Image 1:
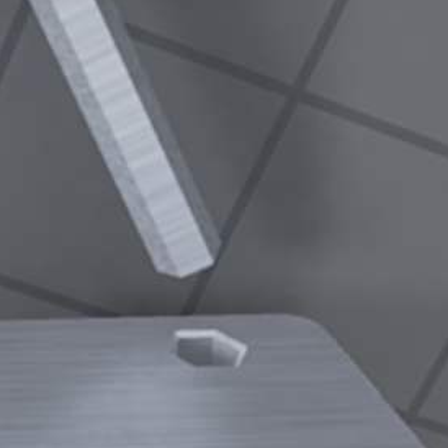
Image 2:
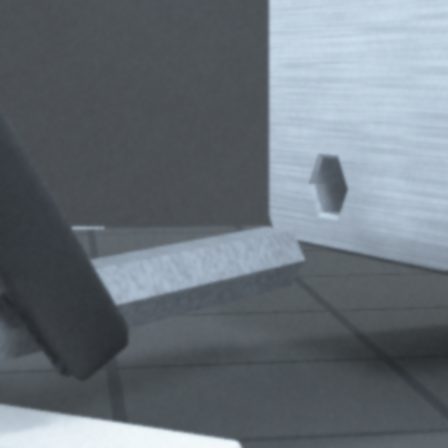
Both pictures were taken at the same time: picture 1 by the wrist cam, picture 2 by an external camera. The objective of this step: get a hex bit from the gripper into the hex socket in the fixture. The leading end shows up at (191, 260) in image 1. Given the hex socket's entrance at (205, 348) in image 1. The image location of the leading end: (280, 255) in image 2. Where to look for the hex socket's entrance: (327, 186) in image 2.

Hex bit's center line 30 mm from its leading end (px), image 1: (106, 76)
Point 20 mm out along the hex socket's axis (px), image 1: (217, 209)
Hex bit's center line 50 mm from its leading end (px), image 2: (48, 307)
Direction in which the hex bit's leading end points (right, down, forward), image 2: [0.52, -0.05, 0.85]
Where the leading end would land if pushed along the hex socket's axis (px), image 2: (326, 252)
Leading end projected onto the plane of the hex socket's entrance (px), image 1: (186, 313)

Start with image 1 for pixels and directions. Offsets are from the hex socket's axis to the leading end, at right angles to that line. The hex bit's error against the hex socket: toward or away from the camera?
Away

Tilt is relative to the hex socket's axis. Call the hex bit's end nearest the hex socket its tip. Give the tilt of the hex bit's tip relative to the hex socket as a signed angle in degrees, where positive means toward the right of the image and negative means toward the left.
+25°

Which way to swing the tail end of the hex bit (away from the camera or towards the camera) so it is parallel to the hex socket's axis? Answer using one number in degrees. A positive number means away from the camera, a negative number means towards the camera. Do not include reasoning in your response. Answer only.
8

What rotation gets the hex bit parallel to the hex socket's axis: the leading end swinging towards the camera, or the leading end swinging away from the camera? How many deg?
Towards, 8°

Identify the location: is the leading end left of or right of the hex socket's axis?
Left

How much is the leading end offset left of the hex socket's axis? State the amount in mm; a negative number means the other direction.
3

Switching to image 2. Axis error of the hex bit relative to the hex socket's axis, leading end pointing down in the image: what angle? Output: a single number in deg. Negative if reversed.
-4
